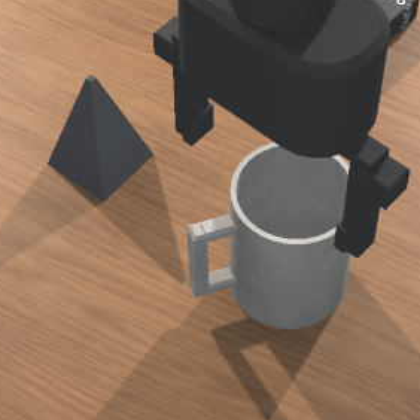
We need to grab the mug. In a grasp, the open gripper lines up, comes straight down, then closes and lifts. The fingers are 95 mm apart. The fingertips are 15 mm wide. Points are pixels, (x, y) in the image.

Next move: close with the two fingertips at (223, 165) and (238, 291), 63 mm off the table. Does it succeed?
Yes
